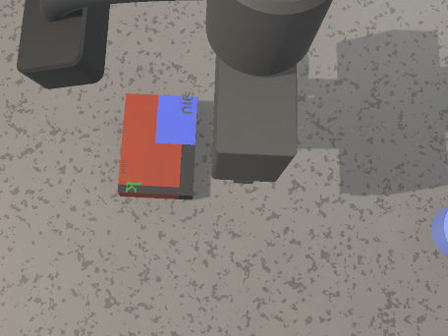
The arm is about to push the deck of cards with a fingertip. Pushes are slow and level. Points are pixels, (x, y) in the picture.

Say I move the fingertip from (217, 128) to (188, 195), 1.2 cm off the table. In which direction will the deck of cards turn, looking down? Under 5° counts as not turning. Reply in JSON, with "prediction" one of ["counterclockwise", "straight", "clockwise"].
{"prediction": "clockwise"}
